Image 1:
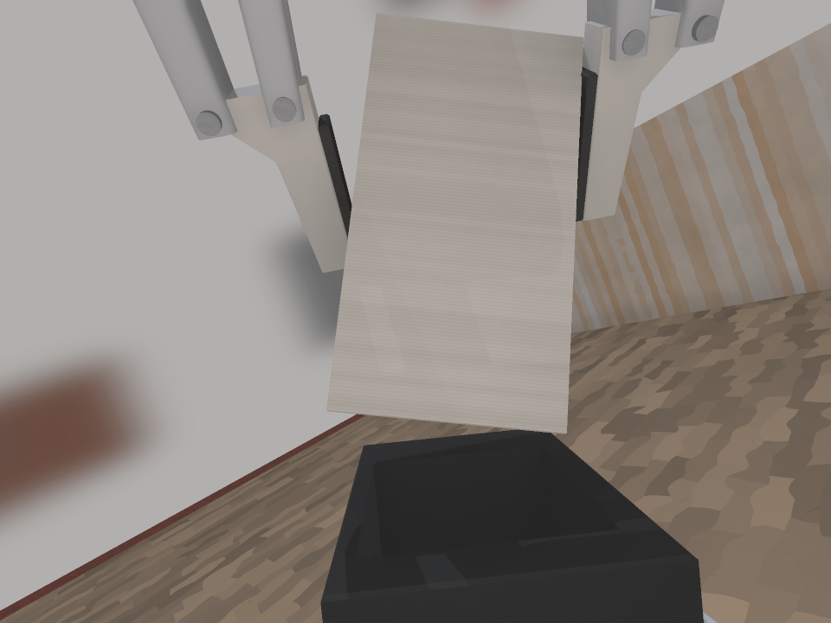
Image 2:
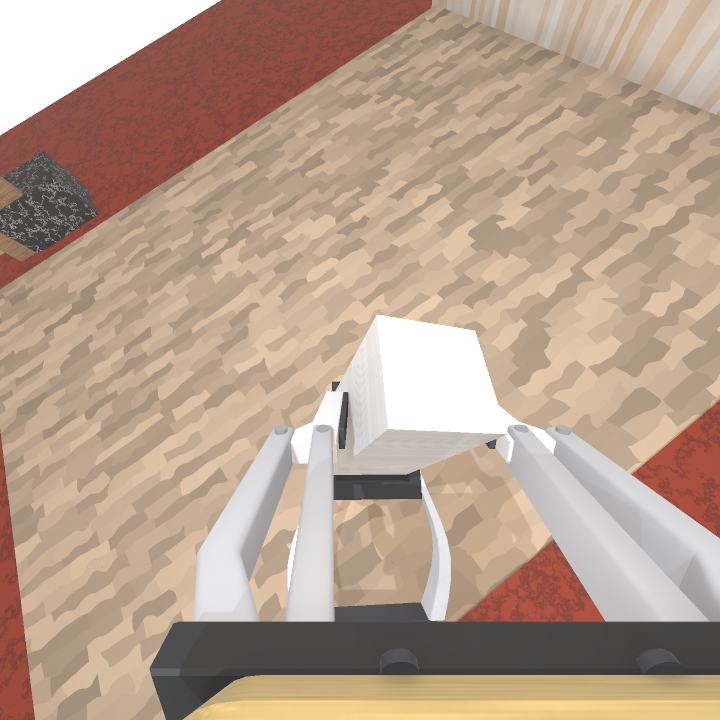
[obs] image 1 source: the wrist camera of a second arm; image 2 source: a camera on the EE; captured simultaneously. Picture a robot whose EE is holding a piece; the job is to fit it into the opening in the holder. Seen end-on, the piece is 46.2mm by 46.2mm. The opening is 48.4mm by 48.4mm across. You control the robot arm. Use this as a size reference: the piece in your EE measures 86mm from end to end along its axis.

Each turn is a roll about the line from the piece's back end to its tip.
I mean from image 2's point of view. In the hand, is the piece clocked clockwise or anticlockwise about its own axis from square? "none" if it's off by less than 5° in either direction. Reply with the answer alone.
none

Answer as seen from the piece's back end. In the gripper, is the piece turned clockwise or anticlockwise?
anticlockwise

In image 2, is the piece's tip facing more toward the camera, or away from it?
away
